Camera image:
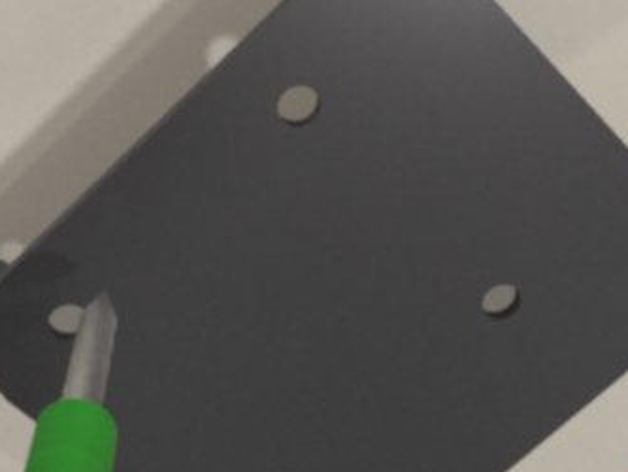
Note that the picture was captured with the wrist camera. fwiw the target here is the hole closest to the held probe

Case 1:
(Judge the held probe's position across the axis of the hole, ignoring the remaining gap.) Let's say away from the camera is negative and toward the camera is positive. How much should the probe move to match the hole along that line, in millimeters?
-8.4 mm
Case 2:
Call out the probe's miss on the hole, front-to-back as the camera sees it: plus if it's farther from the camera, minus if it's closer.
-8.4 mm
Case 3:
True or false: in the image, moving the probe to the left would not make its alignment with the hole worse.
True
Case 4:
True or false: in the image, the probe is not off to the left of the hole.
True
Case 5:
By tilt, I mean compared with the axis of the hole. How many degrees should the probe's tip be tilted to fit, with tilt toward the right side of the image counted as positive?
-8°
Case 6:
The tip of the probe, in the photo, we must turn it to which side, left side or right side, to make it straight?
left
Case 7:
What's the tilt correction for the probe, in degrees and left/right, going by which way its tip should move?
8° left
